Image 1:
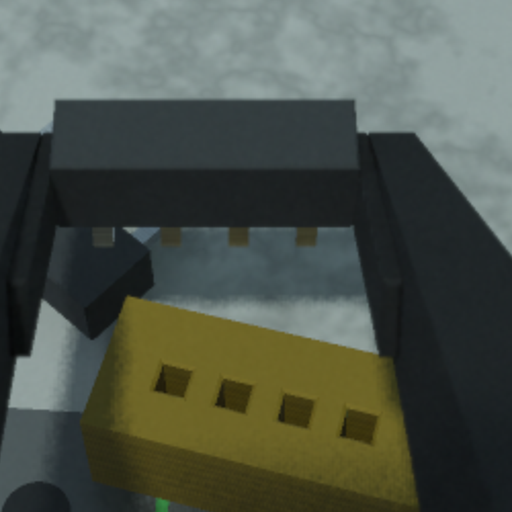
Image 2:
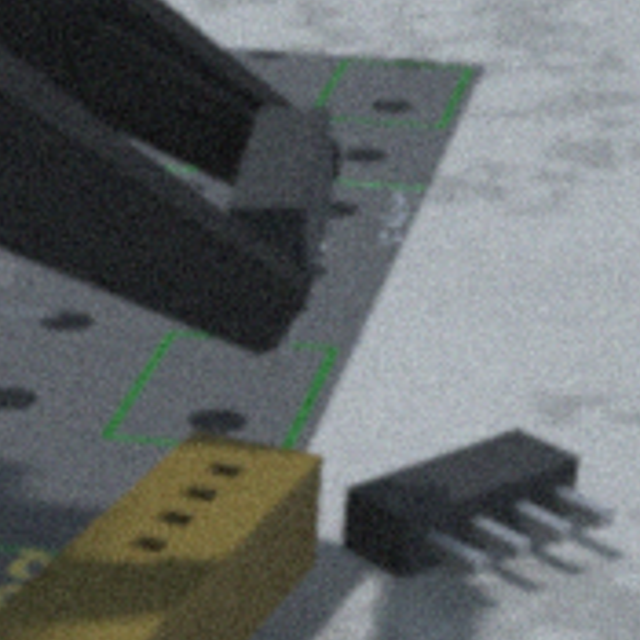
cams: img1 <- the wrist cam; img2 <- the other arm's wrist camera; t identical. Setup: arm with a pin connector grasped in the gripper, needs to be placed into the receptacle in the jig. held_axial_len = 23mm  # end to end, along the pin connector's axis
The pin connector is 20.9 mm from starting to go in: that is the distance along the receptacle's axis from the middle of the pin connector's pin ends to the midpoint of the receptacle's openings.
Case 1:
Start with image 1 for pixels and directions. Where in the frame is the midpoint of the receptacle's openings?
[264, 401]
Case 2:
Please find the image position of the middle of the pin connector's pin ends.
[204, 237]
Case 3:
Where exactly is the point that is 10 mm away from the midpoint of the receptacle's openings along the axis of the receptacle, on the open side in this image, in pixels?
[263, 360]
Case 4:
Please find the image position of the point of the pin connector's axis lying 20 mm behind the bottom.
[204, 145]
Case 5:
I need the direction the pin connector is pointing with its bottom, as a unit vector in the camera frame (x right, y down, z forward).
[0.00, 0.62, 0.79]
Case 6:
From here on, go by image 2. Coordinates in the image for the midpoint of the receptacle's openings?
[188, 503]
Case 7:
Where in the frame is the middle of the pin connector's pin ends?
[284, 333]
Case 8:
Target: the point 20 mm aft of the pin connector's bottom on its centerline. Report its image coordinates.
[281, 174]
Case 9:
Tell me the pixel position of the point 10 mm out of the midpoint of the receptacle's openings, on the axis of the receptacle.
[191, 431]
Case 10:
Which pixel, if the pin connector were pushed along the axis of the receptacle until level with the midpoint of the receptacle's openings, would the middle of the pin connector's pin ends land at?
[275, 487]
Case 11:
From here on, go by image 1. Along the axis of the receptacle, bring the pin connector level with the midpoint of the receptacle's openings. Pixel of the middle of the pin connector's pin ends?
[211, 328]
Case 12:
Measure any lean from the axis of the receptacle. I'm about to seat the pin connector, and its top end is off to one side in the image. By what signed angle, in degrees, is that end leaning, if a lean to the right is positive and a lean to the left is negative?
2°
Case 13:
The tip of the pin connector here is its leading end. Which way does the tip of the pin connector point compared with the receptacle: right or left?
Left
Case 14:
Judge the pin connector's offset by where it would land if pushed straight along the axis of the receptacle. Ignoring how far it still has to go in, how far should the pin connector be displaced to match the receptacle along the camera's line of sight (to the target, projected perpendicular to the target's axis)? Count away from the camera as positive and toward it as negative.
-10.7 mm
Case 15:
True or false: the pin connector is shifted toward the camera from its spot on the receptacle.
False
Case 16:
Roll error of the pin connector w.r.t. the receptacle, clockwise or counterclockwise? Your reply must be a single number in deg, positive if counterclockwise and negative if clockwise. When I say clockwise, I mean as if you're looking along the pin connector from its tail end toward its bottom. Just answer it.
16
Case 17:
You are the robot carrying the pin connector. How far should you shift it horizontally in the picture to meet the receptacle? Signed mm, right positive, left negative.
+6.2 mm
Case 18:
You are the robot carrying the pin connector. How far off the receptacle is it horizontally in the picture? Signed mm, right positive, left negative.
-6.2 mm
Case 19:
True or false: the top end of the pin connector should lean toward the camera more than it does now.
False
